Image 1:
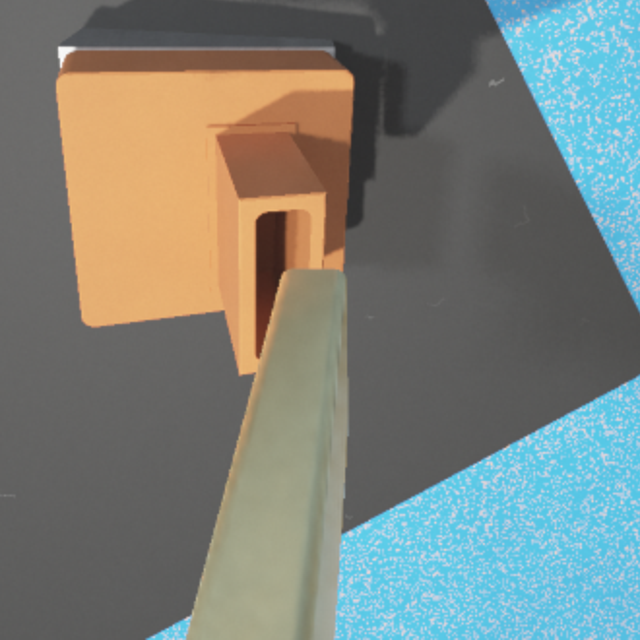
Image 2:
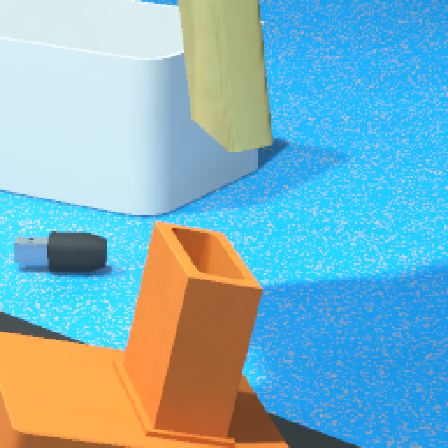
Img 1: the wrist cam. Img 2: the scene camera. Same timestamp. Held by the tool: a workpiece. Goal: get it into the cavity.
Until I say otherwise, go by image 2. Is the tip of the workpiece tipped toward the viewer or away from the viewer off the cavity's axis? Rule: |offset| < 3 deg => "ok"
away

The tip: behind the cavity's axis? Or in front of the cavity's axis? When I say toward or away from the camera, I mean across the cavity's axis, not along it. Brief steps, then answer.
Image 2: tip at (231, 130), cavity at (207, 253)
Image 1: tip at (316, 358), cavity at (282, 287)
Let g be the gap along the axis, d the offset away from image 2's camera, and s the offset to the right in image 2
s ≈ -1.0 mm
In image 2 it looks 29.1 mm out along the axis: 0.97 g + 0.26 d = 29.1
In image 1 it looks 13.6 mm out along the axis: 0.56 g - 0.68 d + 0.47 s = 13.6
Solving: g = 29.1 mm, d = 3.3 mm
Answer: behind

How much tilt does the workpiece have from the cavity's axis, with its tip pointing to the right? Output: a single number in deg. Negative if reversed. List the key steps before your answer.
Tip at (231, 130)
20 mm back along its center line: (222, 46)
If it were straight, that would be at (250, 47)
The difference has a component of 27.9 px to the left
At about 4.33 px/mm, that's 27.9 / 4.33 = 6.4 mm
Its back end leans asin(6.4 / 20) = 19° that way, so its tip points to the right
Answer: +19

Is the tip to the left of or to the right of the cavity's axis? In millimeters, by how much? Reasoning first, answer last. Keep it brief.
Tip at (231, 130), cavity at (207, 253)
Gap along the axis ≈ 29.2 mm
Pushed straight in, it lands at (203, 248)
Its miss has a component of 4.3 px to the left
Scale that way ≈ 4.18 px/mm
Offset = 4.3 / 4.18 = 1.0 mm
Answer: left, 1.0 mm

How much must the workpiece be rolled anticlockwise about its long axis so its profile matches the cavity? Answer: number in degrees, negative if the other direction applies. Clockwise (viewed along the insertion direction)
-3
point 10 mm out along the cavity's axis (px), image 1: (292, 314)
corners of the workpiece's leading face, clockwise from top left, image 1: (280, 268), (346, 268), (348, 439), (289, 438)
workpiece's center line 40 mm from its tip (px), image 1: (286, 565)
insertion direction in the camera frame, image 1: [-0.34, -0.38, 0.86]
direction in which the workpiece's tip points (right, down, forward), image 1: [-0.01, -0.37, 0.93]
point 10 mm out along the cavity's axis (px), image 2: (216, 213)
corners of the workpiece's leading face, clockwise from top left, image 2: (189, 117), (232, 109), (275, 145), (229, 153)
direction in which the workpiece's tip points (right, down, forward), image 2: [0.09, 0.90, 0.44]
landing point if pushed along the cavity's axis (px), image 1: (282, 273)

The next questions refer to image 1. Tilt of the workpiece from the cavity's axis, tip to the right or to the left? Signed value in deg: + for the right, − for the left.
+18

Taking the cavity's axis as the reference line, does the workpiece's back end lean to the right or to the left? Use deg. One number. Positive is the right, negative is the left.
-18
